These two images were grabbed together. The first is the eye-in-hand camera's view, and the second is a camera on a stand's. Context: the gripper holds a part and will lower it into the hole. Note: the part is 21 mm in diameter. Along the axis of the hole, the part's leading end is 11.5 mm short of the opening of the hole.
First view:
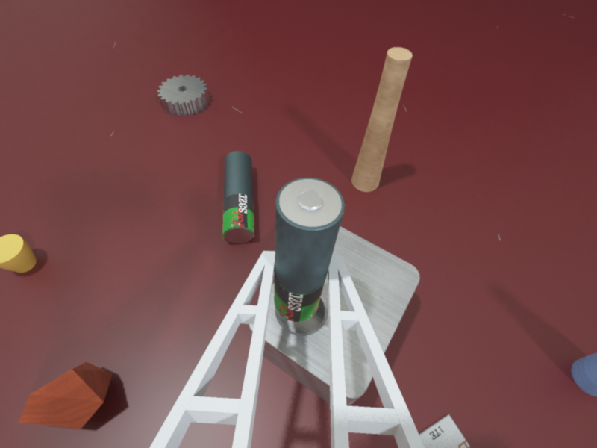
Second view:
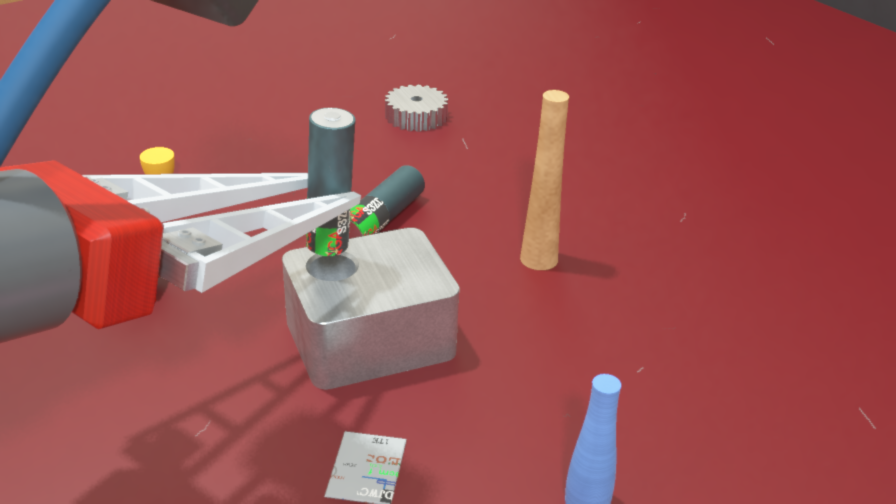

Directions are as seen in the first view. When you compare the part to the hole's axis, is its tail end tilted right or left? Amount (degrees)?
Right, 2°

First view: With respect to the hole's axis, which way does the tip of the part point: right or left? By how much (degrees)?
Left, 2°

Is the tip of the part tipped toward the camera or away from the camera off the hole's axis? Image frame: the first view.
Toward

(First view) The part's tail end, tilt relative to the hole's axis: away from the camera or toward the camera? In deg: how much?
Away, 3°

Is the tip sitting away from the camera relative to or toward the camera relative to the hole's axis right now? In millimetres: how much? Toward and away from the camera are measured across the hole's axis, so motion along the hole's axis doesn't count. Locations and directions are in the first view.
Toward, 0.3 mm

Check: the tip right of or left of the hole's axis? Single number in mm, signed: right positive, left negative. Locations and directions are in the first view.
-2.8

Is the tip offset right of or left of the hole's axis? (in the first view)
Left
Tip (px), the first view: (296, 300)
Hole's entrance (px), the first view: (301, 308)
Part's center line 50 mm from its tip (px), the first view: (305, 239)
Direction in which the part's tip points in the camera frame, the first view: [-0.07, 0.61, 0.79]
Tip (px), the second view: (327, 244)
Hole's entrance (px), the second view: (332, 265)
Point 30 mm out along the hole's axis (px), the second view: (330, 214)
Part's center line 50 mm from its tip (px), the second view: (330, 156)
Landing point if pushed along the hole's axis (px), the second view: (328, 263)
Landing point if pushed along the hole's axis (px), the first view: (296, 308)

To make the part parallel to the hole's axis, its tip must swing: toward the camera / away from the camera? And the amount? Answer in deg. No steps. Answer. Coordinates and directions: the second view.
0°
